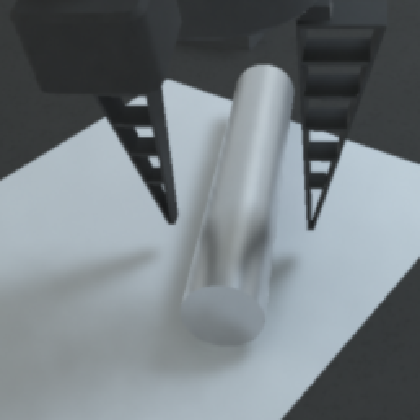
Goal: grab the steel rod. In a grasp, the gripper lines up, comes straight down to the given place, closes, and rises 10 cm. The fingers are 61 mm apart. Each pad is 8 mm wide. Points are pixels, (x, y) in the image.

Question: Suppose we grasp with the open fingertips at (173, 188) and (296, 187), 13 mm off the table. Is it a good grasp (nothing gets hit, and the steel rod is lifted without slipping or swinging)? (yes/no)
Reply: yes
